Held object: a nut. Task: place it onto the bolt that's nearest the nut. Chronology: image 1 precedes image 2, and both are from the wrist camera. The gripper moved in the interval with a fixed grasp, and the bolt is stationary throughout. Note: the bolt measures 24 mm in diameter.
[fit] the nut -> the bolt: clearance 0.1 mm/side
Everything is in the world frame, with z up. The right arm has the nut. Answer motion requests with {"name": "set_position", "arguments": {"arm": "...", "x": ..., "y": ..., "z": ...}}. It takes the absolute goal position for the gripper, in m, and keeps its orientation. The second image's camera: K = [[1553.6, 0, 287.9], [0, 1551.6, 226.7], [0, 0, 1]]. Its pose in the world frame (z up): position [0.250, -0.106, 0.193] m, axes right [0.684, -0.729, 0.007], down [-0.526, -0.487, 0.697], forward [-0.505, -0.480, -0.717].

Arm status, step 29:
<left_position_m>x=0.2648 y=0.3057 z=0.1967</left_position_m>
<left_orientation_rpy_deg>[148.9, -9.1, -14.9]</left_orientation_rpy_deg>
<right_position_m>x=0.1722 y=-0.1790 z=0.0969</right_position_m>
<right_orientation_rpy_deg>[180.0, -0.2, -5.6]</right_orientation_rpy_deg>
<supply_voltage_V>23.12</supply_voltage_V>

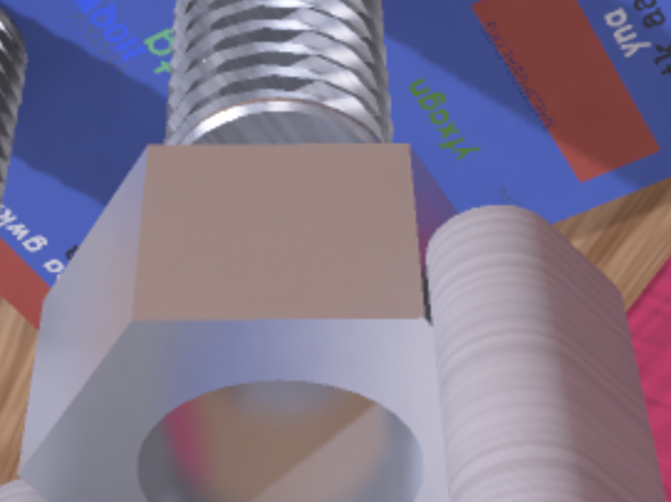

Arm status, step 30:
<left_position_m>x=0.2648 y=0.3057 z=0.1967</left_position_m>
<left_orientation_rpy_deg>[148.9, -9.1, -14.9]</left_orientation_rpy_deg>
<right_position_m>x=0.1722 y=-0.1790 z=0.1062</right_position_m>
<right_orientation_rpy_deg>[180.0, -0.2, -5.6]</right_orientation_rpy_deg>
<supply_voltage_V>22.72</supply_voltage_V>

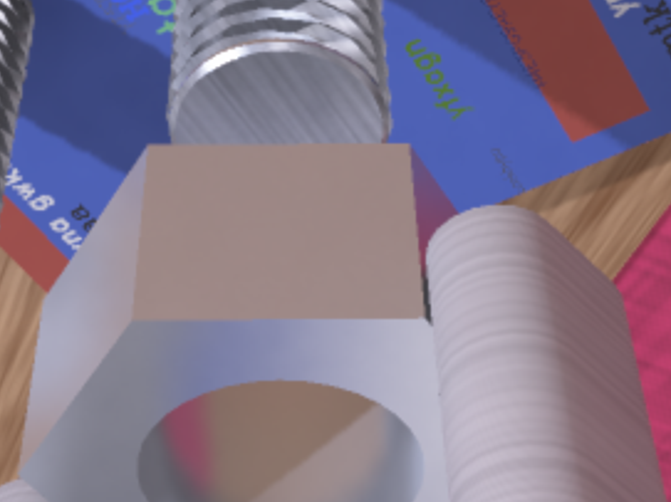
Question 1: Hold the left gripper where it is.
{"name": "set_position", "arguments": {"arm": "left", "x": 0.2648, "y": 0.3057, "z": 0.1967}}
